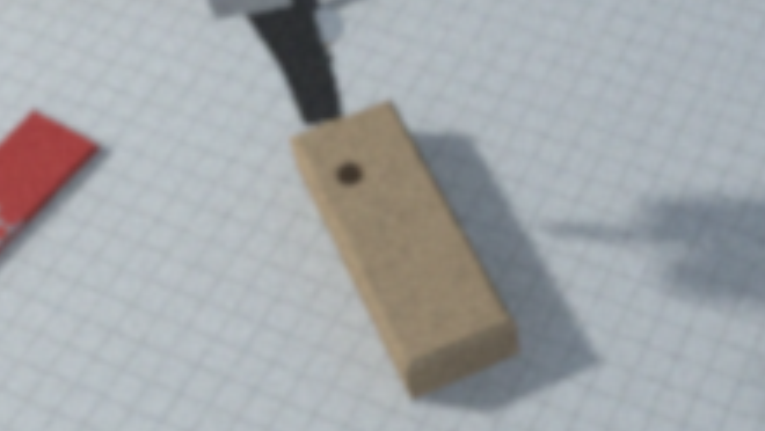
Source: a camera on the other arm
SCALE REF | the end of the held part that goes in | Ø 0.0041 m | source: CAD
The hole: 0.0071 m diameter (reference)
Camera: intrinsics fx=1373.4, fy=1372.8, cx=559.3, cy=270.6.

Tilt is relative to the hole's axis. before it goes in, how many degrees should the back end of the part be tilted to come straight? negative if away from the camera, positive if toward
-6°
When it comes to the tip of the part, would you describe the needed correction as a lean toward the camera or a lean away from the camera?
Toward
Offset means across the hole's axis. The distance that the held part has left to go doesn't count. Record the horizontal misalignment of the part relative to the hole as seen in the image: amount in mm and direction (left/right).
5 mm left
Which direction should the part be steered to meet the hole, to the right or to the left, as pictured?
It should be steered to the right.
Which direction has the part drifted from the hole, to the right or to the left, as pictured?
It has drifted to the left.
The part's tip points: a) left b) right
a
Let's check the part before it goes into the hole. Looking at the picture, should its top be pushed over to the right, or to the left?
Left
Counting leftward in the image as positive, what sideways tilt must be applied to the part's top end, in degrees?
10°
